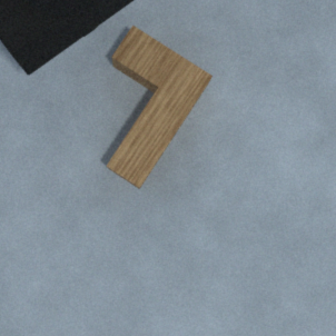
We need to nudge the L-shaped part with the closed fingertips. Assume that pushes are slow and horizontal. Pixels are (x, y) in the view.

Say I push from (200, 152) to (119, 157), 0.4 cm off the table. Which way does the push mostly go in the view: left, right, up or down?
left

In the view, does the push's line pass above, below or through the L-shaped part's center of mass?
Below it

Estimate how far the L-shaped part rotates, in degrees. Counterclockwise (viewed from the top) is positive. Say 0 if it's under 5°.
-31
